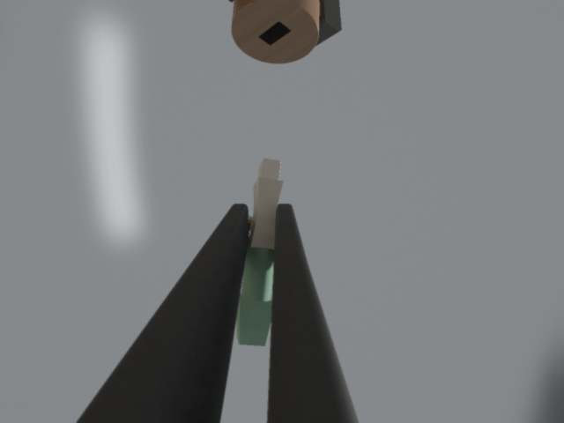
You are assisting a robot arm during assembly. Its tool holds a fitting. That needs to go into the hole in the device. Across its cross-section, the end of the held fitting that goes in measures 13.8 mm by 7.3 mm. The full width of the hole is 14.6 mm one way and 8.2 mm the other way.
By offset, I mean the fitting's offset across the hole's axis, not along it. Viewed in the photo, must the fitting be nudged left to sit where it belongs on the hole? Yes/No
Yes
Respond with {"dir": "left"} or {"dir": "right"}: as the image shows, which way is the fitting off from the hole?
{"dir": "right"}
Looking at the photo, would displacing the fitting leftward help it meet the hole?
Yes
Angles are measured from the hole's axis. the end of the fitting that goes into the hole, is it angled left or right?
right
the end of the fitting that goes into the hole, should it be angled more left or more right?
left
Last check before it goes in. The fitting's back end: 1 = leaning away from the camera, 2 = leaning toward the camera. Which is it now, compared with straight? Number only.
1
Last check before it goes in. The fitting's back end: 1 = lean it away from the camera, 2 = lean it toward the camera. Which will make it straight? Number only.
2
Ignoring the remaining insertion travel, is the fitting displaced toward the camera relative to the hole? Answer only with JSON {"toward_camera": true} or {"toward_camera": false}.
{"toward_camera": true}
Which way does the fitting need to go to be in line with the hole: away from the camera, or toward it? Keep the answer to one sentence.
It needs to go away from the camera.
